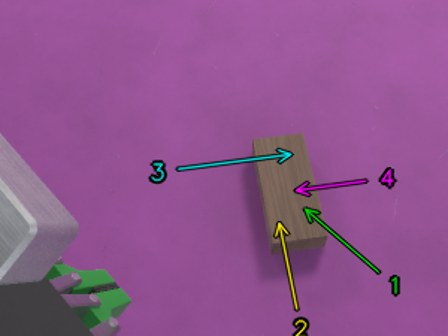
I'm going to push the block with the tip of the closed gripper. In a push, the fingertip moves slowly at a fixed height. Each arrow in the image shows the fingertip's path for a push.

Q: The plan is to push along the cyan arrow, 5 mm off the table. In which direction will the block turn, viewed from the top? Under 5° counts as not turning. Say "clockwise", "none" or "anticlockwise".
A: clockwise

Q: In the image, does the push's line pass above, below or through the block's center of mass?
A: Above it

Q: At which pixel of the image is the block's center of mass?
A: (287, 191)

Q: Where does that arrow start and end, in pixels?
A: From (178, 169) to (290, 154)
